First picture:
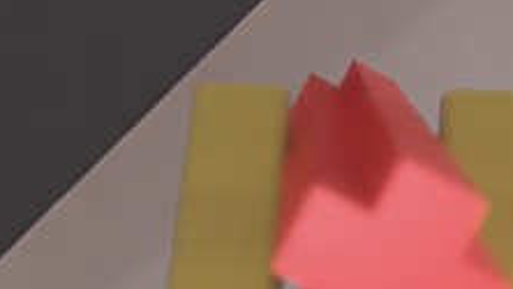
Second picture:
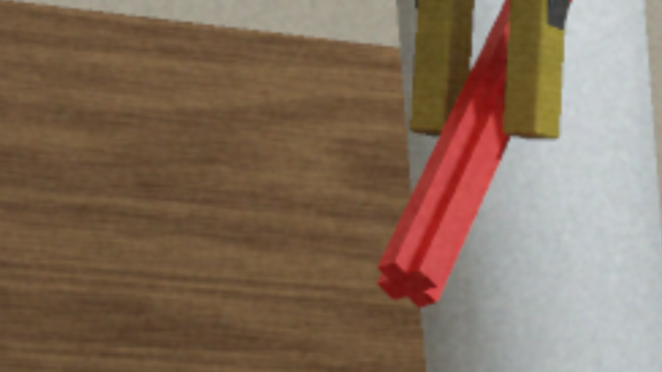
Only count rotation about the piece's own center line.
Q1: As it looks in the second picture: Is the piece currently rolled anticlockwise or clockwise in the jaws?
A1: Anticlockwise
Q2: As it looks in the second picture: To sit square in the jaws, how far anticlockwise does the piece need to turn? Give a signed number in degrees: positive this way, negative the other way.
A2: -26.4
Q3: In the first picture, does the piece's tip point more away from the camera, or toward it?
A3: Away
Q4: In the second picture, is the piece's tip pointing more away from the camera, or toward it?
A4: Toward
